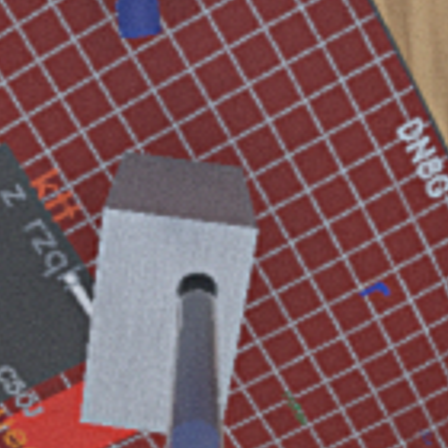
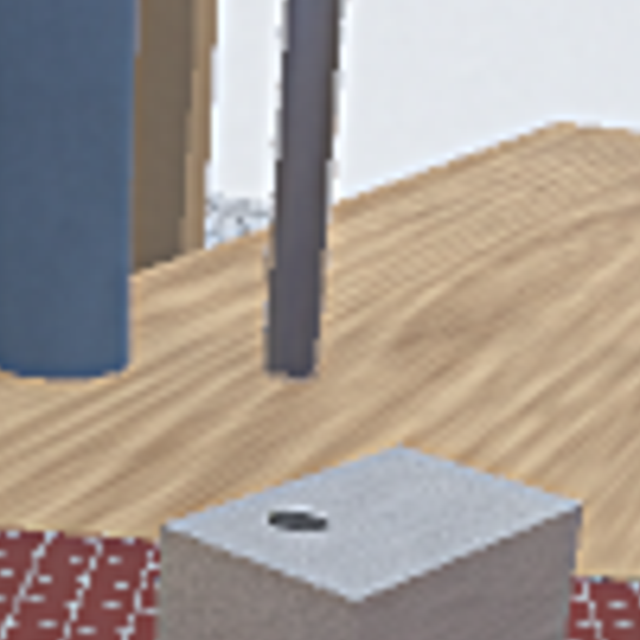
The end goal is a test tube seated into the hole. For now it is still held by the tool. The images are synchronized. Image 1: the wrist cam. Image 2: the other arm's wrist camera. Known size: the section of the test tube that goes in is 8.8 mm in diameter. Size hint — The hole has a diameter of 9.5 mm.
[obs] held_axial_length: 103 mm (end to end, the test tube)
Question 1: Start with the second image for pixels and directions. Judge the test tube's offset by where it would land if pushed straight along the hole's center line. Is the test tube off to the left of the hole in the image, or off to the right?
It's off to the left.
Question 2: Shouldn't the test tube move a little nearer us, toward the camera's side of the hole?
No
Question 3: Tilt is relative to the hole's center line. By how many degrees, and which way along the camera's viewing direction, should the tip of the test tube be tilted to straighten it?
2.2° toward the camera
